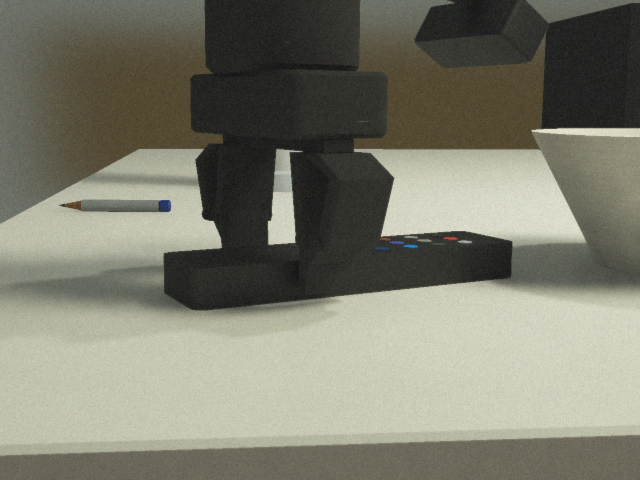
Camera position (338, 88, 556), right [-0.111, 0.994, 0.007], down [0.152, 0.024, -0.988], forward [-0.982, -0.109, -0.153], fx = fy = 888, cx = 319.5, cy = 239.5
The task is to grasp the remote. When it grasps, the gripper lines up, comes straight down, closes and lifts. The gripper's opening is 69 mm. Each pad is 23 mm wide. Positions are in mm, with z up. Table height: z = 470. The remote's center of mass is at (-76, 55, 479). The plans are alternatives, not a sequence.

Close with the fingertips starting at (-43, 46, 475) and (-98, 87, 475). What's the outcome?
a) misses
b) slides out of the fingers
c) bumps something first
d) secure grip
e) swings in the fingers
c

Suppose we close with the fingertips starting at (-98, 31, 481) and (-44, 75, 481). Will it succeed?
Yes.

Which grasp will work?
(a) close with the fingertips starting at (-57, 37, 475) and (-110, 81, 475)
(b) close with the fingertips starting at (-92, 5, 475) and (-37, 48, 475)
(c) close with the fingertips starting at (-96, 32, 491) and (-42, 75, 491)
(b)
